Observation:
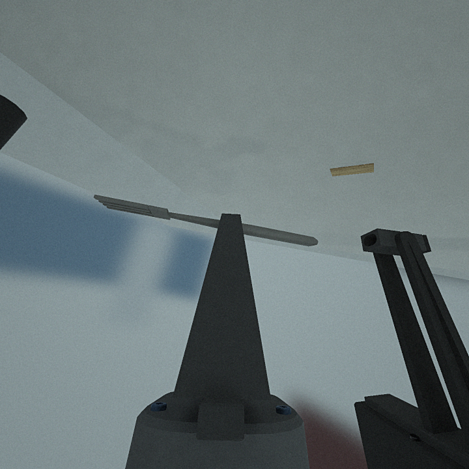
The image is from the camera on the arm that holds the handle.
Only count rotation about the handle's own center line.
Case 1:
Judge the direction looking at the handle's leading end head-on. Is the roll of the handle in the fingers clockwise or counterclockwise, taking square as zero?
Counterclockwise
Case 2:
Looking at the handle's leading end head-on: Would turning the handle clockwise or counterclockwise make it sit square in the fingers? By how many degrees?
Clockwise, 22°
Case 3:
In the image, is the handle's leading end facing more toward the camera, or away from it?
Away
